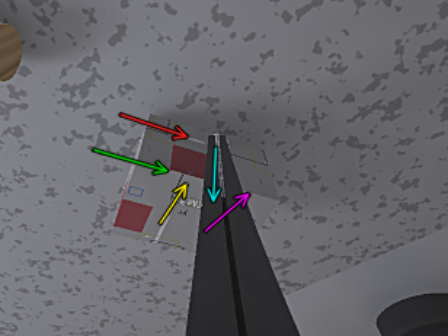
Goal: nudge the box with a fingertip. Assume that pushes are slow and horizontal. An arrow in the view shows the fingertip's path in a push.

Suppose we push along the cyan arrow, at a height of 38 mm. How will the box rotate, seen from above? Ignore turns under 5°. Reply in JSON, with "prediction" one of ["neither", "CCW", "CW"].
{"prediction": "CW"}

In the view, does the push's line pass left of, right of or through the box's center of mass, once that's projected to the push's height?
Right of it

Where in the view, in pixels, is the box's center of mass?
(192, 188)

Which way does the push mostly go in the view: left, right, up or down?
down
